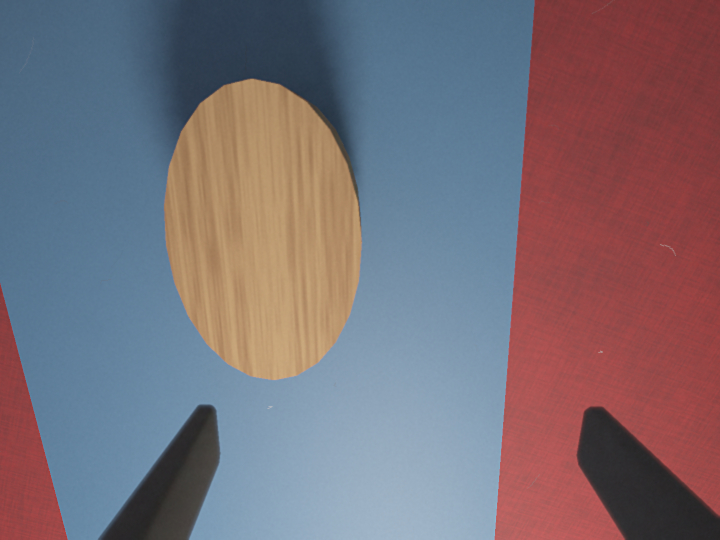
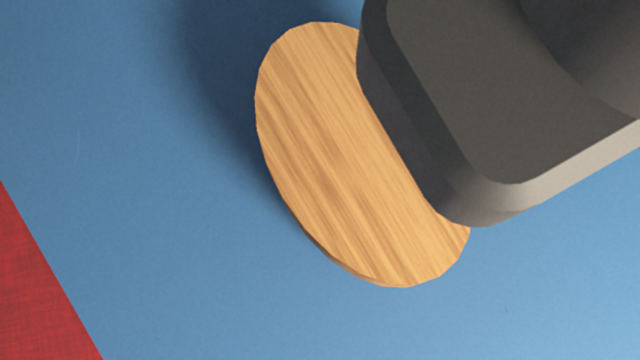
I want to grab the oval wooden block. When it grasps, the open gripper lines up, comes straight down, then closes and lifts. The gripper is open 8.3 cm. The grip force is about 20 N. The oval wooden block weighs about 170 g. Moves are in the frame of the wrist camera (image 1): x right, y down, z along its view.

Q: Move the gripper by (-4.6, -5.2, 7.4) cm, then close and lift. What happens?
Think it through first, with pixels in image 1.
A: Open fingertips: (158, 230) and (372, 231)
Their height above the table: 3.8 cm
Way in: clear.
The fingers overlap it by 0.6 cm from their tips.
Width at the pads: 7.3 cm
Once gripped, the pads press on it head-on.
Weight: about 170 g
Center of mass: (273, 231), 0.4 cm horizontally from the middle of where it's gripped
The pads can hold that.
Answer: It's held firmly, and lifts cleanly.

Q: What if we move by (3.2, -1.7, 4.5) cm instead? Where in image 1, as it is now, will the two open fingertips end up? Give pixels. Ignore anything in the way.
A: (359, 332) and (614, 334)

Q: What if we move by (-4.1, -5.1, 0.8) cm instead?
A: (61, 213) and (397, 216)

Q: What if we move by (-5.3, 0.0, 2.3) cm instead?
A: (51, 403) and (351, 405)

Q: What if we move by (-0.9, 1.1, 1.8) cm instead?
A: (205, 448) and (515, 449)

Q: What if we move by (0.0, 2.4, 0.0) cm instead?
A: (218, 536) and (580, 537)

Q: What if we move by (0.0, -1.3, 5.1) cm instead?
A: (263, 341) and (509, 342)
